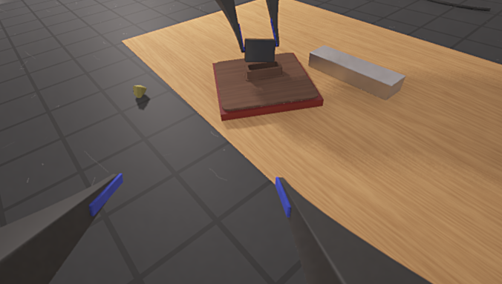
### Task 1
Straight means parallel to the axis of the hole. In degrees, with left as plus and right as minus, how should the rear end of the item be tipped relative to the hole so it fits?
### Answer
+4°
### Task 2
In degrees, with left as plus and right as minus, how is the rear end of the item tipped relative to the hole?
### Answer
-4°
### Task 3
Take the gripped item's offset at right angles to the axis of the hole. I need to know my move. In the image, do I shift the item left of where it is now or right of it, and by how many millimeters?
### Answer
Right of it, 4 mm
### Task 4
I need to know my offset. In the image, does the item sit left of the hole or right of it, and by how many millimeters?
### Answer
Left of it, 4 mm
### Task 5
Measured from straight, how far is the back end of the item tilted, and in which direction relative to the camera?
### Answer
16°, away from the camera
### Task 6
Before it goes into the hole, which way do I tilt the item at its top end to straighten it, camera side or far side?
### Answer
Camera side
